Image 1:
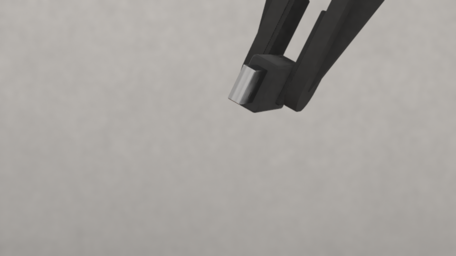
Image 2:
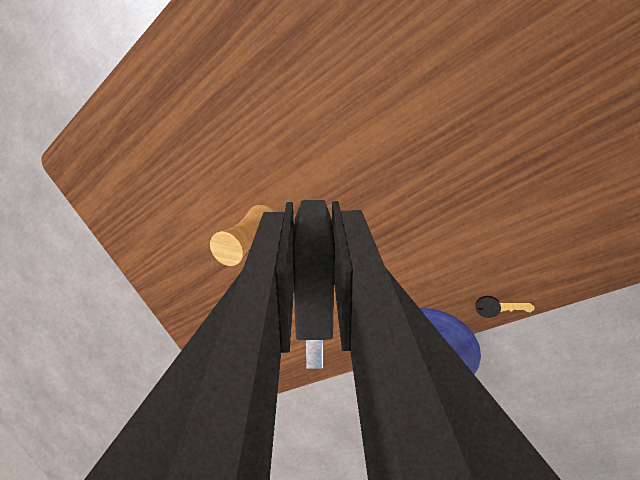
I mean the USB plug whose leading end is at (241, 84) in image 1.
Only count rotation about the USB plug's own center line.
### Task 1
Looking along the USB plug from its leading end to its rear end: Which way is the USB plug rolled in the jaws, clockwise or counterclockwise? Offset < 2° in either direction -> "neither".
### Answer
neither
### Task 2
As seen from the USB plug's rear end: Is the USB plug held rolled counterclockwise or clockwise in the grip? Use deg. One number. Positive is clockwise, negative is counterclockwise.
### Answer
0
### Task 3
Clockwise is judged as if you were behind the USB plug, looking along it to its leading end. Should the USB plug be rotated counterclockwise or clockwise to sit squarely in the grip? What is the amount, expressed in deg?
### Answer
0°
